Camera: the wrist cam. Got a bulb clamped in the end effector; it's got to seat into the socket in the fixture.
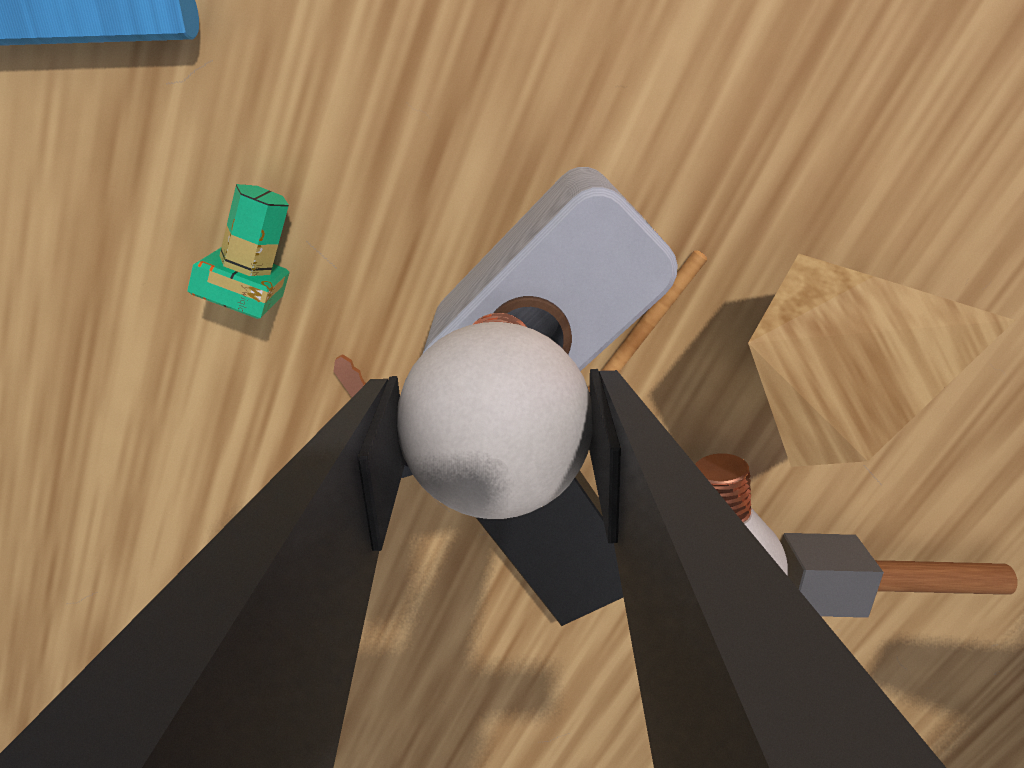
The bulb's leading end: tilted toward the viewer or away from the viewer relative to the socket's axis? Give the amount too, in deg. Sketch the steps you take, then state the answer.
If it were straight, the bulb would be seen about 22° from end-on
It's seen about 22° from end-on
Its back end leans 22 - 22 = 0°
So: 0 deg

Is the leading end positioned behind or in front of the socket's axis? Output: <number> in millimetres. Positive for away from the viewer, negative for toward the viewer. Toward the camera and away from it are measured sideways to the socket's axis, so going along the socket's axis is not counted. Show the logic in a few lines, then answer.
Leading end at (498, 344), socket at (528, 340)
Gap along the axis ≈ 4.8 mm
Pushed straight in, it lands at (499, 337)
Its miss has a component of 3.6 px toward the viewer
Scale that way ≈ 3.79 px/mm
Offset = 3.6 / 3.79 = 0.9 mm
So: -0.9

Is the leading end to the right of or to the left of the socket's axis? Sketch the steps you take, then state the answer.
Leading end at (498, 344), socket at (528, 340)
Gap along the axis ≈ 4.8 mm
Pushed straight in, it lands at (499, 337)
Its miss has a component of 29.0 px to the left
Scale that way ≈ 4.05 px/mm
Offset = 29.0 / 4.05 = 7.2 mm
So: Left
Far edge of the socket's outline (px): (528, 372)
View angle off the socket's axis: 21 deg
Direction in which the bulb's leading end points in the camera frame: [0.00, -0.42, 0.91]
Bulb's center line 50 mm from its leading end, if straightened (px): (493, 450)
